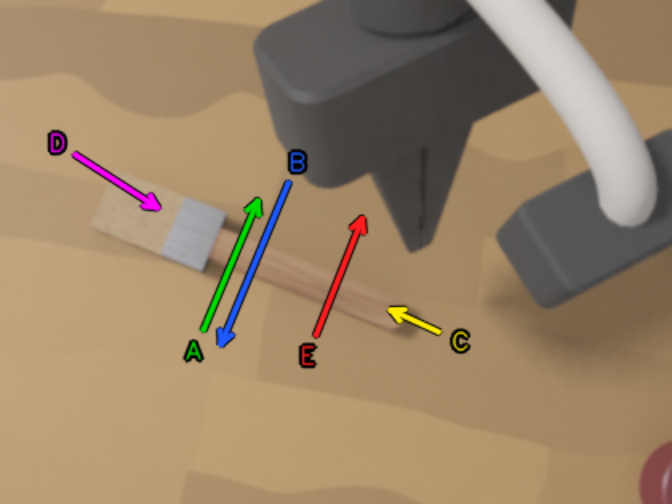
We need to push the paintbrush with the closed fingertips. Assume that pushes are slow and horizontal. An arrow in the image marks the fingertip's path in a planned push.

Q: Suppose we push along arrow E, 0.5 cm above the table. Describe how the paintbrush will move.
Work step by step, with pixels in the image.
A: The push goes from (315, 335) to (362, 218).
In the image, it goes mostly up.
The center of mass is at (226, 248).
The push's line passes right of the center of mass.
Pushing up, right of the center of mass, turns it counterclockwise.
Answer: It slides, and turns counterclockwise by about 30° (seen from above).
